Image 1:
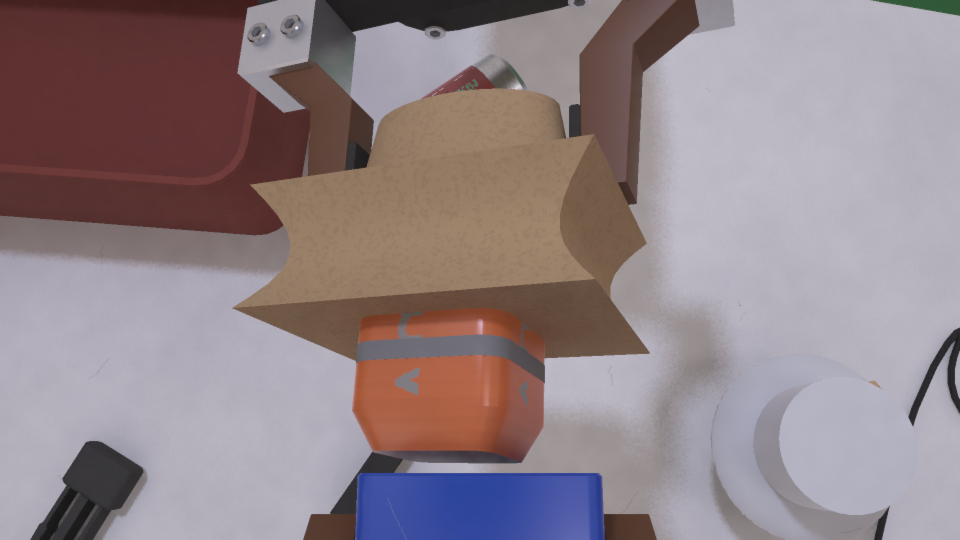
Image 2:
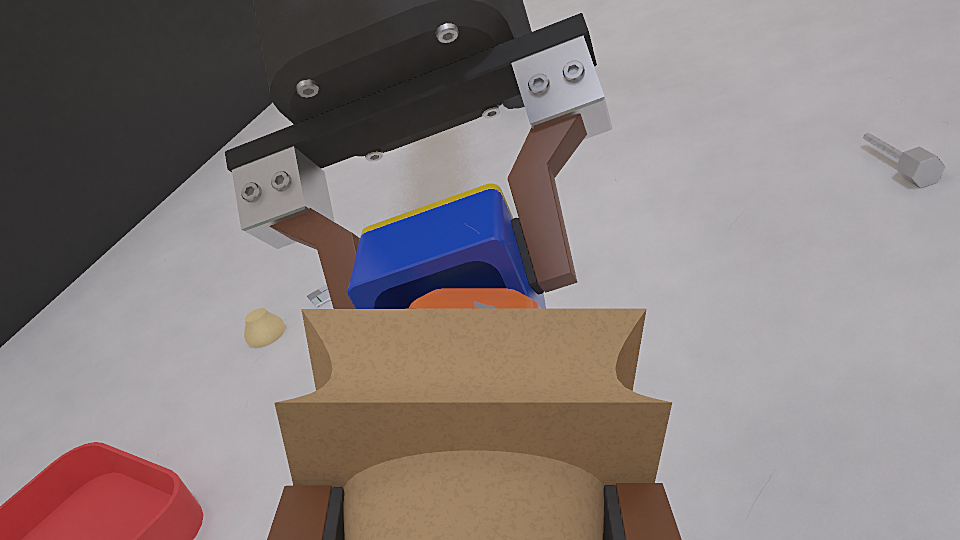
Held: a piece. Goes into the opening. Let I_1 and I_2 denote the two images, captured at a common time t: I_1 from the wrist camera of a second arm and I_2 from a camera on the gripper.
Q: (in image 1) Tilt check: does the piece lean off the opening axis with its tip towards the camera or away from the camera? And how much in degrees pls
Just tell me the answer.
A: Towards, 4°
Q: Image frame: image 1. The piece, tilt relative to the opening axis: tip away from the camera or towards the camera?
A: Towards
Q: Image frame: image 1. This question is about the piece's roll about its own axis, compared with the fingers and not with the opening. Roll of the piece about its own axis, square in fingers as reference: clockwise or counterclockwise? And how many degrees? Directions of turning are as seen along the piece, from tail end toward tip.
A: 0°
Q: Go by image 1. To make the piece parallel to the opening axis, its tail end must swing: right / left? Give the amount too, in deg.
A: Left, 2°
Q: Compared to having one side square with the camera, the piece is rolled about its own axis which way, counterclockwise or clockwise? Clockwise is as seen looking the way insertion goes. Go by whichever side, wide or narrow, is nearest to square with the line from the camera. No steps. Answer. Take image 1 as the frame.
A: Clockwise
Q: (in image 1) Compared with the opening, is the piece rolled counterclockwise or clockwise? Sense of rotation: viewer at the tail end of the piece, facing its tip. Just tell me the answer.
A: Clockwise
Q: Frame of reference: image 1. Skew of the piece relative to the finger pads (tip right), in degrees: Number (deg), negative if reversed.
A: 0
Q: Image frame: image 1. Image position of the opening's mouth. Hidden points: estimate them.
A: (480, 473)
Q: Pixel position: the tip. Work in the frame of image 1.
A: (449, 457)
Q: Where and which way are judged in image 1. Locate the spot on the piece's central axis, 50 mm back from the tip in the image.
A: (463, 172)
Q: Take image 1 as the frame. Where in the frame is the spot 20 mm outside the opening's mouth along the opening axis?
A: (480, 347)
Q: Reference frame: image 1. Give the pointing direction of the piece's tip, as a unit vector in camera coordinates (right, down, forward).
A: [-0.04, 0.94, -0.33]
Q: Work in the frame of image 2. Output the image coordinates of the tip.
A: (474, 326)
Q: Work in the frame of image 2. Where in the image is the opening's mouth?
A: (453, 326)
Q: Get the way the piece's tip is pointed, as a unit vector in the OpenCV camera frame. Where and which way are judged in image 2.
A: [0.00, -0.60, 0.80]
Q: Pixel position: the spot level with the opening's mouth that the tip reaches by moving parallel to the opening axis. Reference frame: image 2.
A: (474, 319)
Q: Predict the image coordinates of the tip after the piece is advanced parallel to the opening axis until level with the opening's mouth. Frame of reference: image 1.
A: (449, 473)
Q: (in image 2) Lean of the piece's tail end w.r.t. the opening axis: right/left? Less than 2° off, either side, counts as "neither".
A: neither
